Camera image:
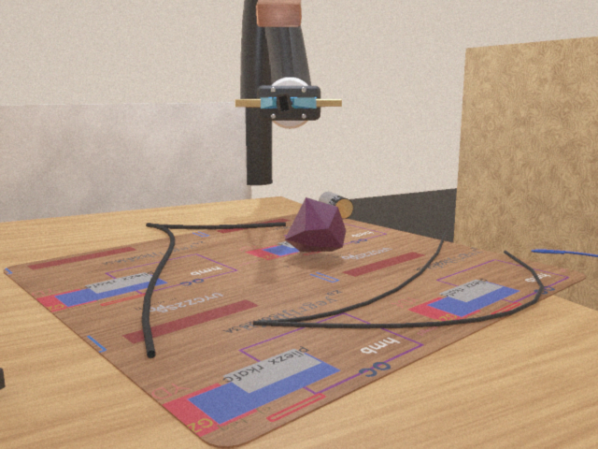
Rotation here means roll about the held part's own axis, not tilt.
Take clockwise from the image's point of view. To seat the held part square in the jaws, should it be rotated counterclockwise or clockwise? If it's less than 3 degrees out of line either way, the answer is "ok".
Clockwise

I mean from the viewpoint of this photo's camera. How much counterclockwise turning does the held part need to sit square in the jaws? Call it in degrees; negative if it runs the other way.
-9

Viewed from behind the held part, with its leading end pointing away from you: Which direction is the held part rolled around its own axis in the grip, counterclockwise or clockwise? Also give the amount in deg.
9 degrees clockwise

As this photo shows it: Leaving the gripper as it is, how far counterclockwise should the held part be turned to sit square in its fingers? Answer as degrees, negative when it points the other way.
-9
